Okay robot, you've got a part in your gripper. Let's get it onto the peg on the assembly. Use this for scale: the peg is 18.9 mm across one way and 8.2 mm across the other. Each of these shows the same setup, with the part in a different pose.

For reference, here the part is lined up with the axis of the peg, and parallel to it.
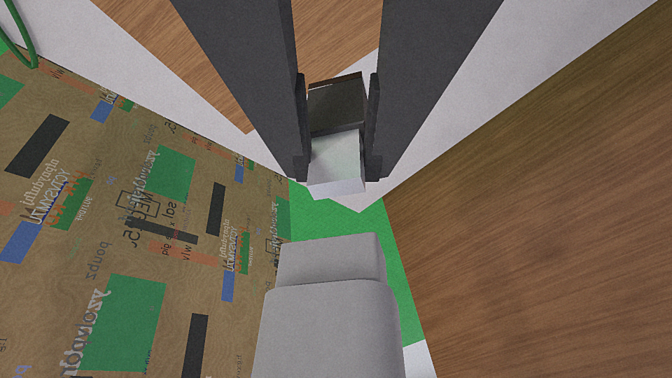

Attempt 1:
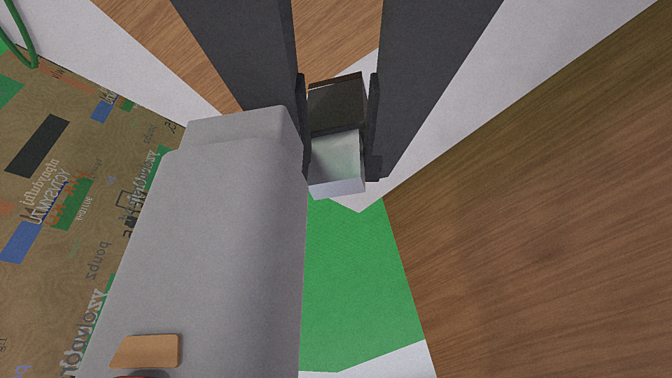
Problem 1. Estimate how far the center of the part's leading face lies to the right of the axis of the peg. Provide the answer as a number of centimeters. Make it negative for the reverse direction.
-2.89
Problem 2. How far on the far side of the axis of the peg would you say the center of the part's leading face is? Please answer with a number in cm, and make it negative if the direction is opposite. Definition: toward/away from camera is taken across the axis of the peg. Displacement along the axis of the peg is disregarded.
-1.97
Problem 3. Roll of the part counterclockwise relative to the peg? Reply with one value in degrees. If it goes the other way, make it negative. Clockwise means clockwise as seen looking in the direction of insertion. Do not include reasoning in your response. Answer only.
-4
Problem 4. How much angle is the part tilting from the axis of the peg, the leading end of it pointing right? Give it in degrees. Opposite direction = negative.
-2
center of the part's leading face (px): [248, 134]
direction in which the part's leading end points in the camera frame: [0.00, -0.84, 0.55]

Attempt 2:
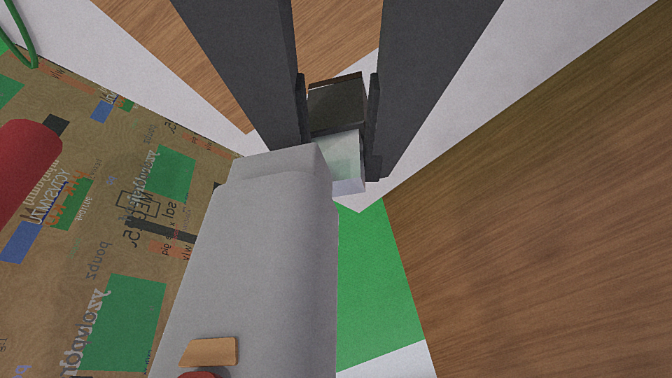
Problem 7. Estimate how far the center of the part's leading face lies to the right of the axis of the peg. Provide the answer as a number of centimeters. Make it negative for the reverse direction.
-1.76
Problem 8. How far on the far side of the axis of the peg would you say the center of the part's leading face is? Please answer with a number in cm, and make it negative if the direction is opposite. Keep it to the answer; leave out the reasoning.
-0.83
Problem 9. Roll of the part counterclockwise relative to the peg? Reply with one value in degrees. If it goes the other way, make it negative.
+1
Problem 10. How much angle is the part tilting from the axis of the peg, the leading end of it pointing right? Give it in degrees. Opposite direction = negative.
0
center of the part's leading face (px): [284, 169]
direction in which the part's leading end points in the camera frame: [0.02, -0.77, 0.64]

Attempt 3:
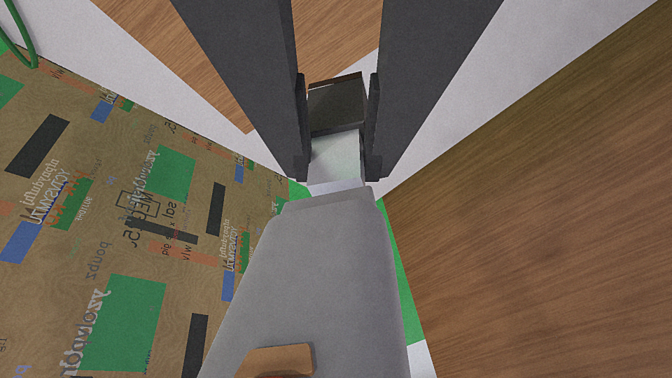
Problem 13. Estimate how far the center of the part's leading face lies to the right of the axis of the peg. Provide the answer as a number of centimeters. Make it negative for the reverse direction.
-0.06
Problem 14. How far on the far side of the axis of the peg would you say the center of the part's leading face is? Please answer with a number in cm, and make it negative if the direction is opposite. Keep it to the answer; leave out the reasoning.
-0.21
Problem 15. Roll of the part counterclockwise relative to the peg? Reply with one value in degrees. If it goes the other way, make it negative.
0
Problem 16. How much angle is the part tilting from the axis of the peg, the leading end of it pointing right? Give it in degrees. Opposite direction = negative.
+3
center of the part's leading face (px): [333, 216]
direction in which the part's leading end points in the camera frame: [0.07, -0.48, 0.87]

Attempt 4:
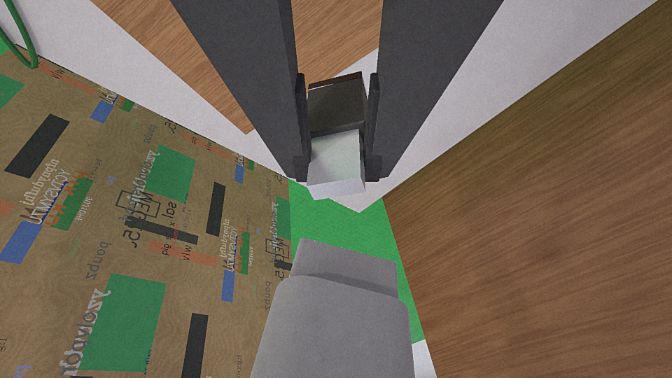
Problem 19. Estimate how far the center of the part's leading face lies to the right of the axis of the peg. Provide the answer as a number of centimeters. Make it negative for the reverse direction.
+0.20
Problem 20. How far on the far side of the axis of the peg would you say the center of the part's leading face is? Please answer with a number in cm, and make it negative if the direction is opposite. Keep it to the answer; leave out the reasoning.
+0.15
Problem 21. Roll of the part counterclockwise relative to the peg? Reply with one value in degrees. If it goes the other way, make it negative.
-30
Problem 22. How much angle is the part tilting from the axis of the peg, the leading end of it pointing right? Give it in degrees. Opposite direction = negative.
+4
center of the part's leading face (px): [341, 267]
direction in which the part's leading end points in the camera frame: [0.10, -0.60, 0.79]

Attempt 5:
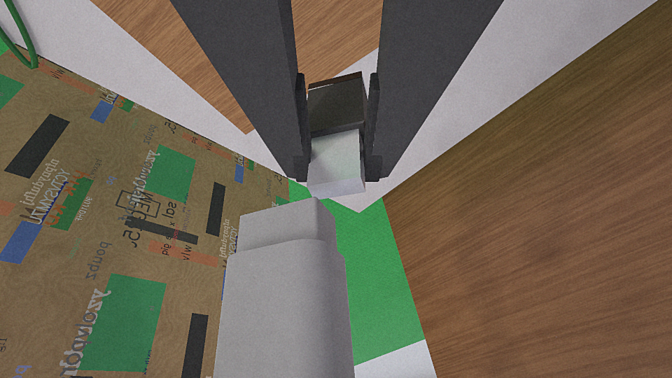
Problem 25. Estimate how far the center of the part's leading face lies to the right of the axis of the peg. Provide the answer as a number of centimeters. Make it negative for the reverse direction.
-1.53
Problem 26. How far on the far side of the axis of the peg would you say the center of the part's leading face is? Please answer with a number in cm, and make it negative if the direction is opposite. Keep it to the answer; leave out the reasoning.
+0.58
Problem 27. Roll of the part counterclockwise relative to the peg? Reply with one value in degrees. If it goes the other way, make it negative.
+5
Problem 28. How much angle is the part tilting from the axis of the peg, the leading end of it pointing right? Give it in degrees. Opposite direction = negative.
-6
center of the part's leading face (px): [288, 216]
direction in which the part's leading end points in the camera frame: [-0.07, -0.85, 0.53]

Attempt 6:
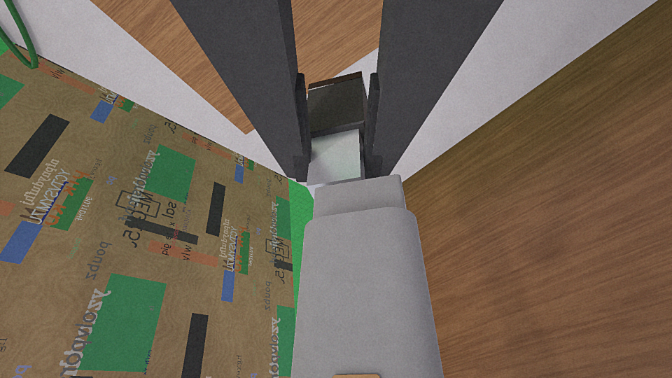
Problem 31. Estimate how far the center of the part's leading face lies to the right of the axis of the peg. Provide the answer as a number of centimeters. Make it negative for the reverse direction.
+0.84
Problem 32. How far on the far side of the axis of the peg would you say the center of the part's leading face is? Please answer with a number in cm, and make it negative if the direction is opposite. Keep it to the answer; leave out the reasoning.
-0.08
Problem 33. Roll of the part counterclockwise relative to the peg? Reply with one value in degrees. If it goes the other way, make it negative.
0
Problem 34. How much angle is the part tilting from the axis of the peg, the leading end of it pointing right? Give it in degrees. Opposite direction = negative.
0
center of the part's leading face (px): [361, 196]
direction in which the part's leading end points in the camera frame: [0.02, -0.78, 0.62]
